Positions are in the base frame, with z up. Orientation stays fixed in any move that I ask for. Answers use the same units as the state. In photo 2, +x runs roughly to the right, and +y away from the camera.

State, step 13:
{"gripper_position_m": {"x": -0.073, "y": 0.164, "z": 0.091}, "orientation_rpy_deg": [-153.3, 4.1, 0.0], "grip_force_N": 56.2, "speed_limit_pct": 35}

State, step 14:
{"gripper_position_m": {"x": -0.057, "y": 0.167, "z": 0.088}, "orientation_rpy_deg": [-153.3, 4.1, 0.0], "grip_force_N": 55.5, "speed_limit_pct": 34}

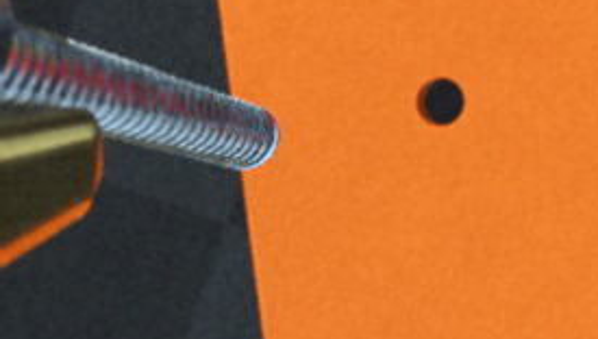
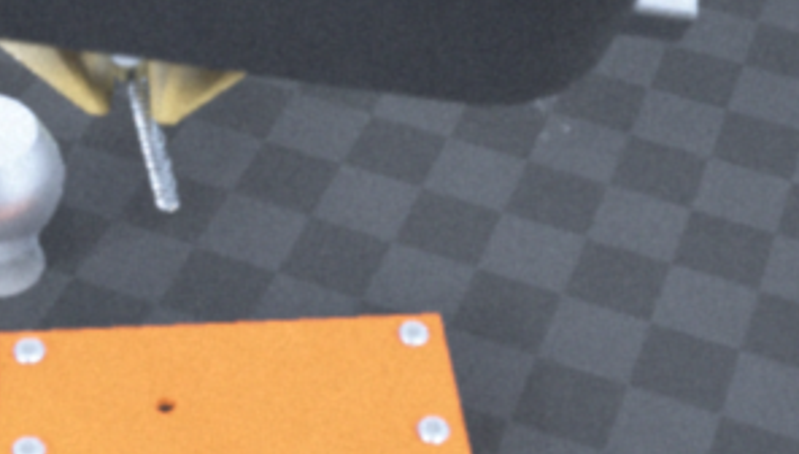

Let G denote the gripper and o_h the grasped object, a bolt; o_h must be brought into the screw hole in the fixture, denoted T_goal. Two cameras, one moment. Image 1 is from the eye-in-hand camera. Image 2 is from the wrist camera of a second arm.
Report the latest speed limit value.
34%

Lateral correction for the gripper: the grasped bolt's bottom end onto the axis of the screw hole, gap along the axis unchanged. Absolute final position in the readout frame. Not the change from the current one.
{"x": -0.058, "y": 0.163, "z": 0.088}

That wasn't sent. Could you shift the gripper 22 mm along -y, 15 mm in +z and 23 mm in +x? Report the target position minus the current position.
{"x": 0.023, "y": -0.022, "z": 0.015}

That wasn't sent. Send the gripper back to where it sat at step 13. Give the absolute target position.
{"x": -0.073, "y": 0.164, "z": 0.091}
